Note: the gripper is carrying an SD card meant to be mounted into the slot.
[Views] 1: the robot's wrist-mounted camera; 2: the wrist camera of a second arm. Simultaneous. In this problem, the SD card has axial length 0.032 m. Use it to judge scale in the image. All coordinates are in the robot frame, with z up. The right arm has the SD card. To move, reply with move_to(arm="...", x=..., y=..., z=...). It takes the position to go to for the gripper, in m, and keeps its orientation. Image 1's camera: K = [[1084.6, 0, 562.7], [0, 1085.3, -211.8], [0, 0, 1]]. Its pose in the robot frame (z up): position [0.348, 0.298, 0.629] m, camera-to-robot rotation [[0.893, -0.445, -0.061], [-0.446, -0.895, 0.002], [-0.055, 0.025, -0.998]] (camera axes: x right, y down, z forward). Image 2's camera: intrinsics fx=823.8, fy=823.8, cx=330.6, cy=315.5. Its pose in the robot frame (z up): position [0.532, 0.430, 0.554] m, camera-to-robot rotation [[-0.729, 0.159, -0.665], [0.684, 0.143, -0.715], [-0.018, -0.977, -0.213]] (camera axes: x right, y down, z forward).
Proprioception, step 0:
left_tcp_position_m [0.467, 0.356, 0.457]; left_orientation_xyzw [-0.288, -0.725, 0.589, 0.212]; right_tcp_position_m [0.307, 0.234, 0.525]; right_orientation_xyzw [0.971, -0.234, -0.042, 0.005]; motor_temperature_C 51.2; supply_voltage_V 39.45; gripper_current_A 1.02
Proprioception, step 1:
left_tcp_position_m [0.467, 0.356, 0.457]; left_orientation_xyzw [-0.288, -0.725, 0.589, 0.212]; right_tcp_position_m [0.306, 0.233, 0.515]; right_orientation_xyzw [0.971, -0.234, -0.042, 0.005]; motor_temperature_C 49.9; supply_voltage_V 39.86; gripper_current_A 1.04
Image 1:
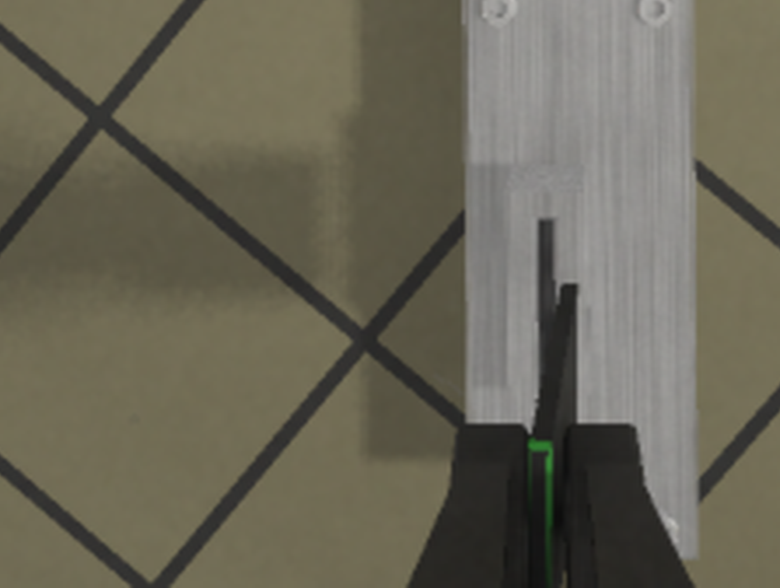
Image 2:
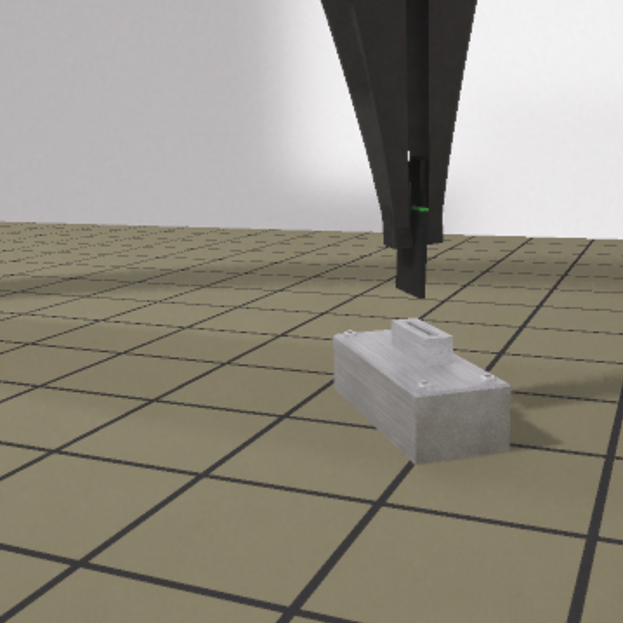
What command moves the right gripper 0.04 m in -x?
move_to(arm="right", x=0.266, y=0.233, z=0.515)
